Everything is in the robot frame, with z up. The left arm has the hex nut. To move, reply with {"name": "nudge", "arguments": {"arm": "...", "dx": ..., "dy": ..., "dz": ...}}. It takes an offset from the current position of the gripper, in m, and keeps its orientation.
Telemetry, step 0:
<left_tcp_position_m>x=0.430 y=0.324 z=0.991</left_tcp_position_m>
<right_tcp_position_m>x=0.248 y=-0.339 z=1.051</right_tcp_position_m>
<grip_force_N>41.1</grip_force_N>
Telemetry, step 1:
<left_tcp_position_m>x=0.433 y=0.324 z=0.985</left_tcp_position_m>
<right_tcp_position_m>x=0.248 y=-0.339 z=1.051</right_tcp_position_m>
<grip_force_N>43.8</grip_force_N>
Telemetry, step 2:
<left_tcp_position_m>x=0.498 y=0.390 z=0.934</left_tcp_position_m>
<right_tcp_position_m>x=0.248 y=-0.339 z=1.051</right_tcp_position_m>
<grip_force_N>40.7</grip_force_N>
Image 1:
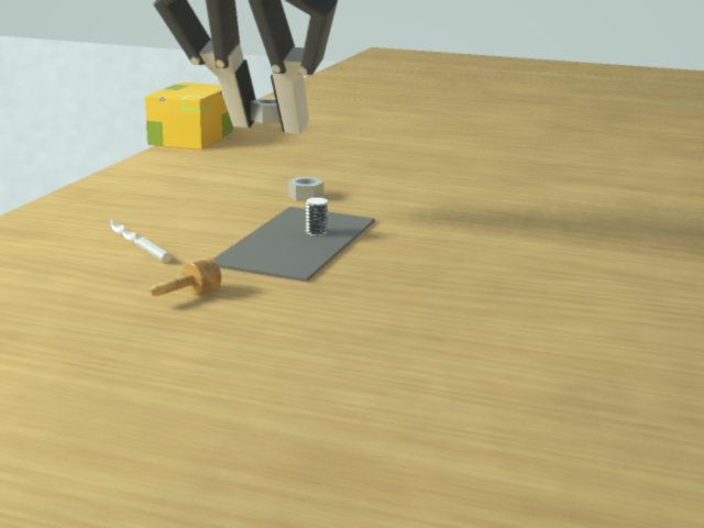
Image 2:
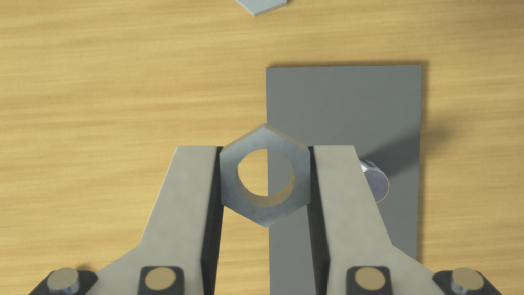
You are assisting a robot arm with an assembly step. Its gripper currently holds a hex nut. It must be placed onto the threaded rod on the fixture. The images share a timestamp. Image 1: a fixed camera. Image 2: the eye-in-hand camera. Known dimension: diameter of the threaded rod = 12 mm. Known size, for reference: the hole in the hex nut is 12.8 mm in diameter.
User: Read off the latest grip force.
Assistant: 40.7 N
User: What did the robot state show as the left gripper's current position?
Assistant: x=0.498 y=0.390 z=0.934
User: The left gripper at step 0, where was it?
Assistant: x=0.430 y=0.324 z=0.991
